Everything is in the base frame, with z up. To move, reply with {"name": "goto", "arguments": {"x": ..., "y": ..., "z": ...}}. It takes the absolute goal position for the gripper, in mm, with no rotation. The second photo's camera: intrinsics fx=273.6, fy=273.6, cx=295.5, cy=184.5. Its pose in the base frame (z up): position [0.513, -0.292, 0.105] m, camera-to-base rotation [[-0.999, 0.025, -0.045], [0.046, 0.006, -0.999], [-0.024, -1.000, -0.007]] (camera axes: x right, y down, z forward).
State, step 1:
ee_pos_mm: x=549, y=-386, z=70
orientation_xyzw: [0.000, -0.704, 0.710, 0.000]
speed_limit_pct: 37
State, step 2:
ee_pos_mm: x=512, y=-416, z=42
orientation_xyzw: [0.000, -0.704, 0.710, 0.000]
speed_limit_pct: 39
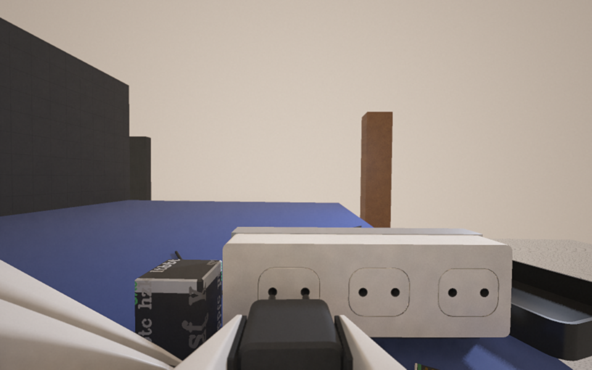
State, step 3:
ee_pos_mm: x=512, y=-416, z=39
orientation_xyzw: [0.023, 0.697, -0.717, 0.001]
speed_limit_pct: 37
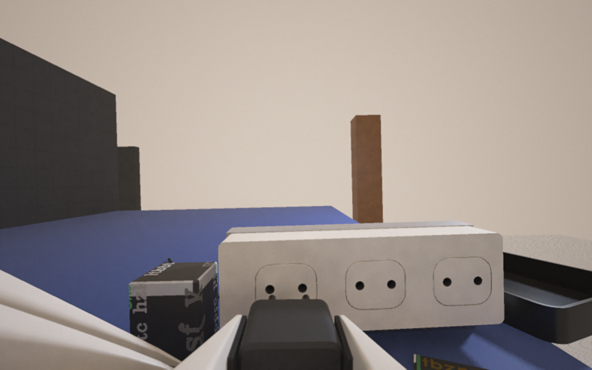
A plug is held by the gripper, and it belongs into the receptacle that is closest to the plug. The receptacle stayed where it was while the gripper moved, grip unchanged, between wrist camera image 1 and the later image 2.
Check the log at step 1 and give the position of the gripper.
x=549, y=-386, z=70
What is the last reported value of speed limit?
37%
